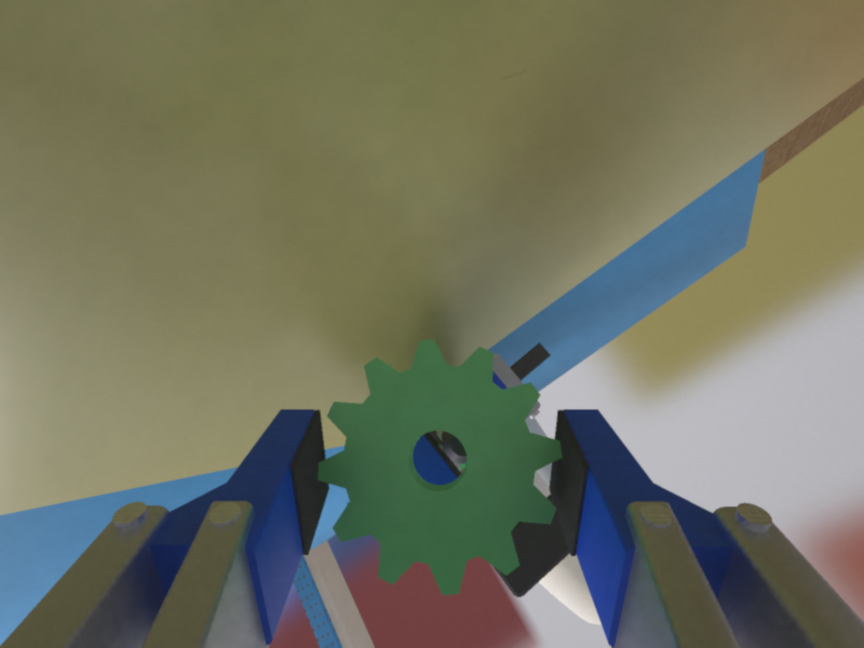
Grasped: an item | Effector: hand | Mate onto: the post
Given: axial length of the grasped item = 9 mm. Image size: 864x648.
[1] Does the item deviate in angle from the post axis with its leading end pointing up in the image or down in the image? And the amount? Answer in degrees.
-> 0 degrees
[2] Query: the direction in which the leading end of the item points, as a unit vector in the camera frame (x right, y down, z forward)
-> [0.06, 0.19, 0.98]
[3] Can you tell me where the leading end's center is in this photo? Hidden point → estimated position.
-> (439, 456)
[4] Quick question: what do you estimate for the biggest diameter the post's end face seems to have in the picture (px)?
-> 28 px
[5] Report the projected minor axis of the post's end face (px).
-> 27 px
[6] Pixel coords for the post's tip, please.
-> (463, 442)
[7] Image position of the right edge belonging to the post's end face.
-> (477, 442)
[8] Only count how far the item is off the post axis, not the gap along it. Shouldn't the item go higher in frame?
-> Yes
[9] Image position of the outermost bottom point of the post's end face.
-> (463, 456)
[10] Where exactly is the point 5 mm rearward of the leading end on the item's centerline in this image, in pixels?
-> (438, 458)
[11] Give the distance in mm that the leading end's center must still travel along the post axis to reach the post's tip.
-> Can't tell exactly from nearly end-on: about 2 to 15 mm. A side view would help.
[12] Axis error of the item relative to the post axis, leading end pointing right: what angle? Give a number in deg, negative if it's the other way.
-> 3
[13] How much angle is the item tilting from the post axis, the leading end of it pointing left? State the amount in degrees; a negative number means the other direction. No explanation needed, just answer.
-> -3
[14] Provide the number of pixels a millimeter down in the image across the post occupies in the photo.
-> 3.9
